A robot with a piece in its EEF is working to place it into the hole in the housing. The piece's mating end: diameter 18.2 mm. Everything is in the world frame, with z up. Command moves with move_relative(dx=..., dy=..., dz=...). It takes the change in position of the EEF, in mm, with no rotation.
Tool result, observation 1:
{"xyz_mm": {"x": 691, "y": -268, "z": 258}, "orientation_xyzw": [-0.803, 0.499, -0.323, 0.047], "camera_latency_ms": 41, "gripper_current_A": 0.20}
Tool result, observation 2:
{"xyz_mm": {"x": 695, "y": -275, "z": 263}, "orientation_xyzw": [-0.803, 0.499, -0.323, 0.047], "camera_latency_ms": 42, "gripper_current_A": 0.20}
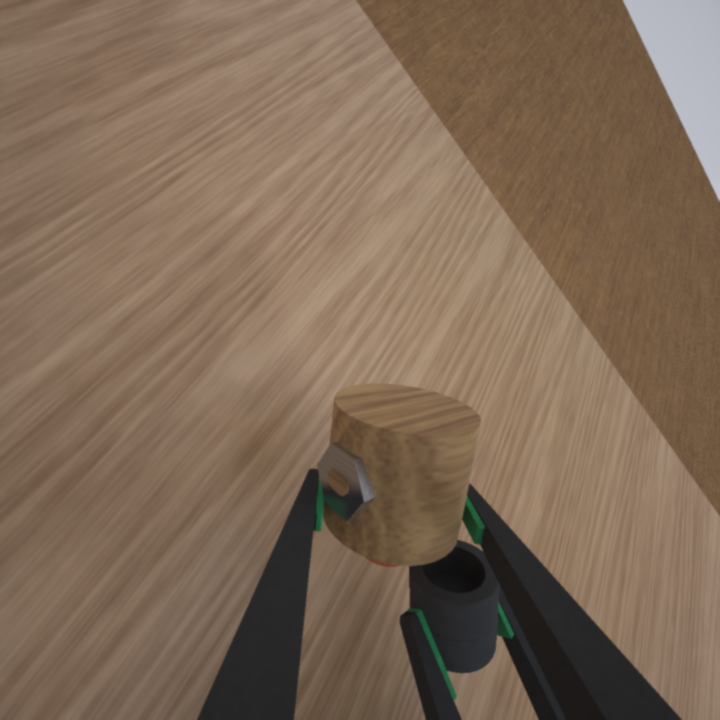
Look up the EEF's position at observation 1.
{"x": 691, "y": -268, "z": 258}
